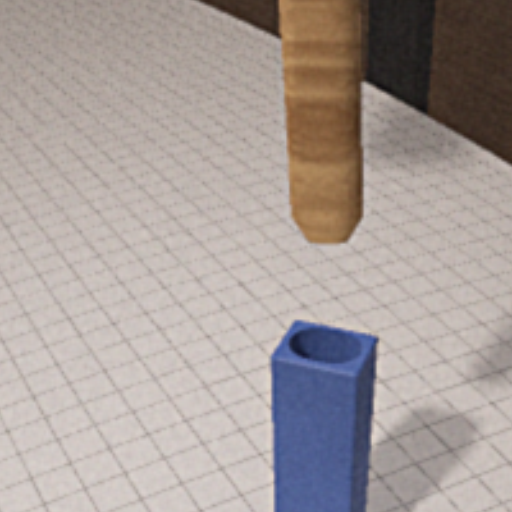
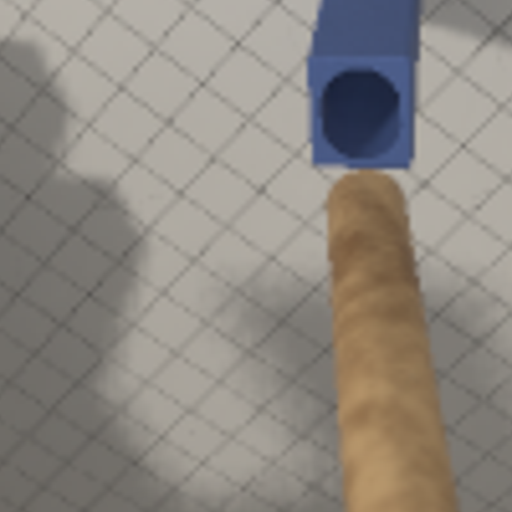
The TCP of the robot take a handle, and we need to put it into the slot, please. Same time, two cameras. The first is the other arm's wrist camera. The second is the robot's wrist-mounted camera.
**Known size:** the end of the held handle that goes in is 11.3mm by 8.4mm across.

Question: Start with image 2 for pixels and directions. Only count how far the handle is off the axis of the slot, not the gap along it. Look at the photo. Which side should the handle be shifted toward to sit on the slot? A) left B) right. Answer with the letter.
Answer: A

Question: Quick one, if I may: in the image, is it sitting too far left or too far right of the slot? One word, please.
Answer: right

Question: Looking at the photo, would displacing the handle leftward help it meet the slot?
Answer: Yes

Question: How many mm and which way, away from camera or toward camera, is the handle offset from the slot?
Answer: 0.7 mm toward the camera.

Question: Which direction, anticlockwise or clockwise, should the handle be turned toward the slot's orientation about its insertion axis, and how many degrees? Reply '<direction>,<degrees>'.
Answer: clockwise,7

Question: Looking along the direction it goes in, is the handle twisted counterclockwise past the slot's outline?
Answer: Yes.

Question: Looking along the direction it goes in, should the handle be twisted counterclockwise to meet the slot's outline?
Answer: No.

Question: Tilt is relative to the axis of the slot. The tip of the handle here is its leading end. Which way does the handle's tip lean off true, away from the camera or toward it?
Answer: Away

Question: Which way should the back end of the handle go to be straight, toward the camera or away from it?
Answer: Away from the camera, by 5°.

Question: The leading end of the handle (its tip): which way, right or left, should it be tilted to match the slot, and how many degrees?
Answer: Right, 5°

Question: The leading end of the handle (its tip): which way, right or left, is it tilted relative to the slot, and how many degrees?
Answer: Left, 5°
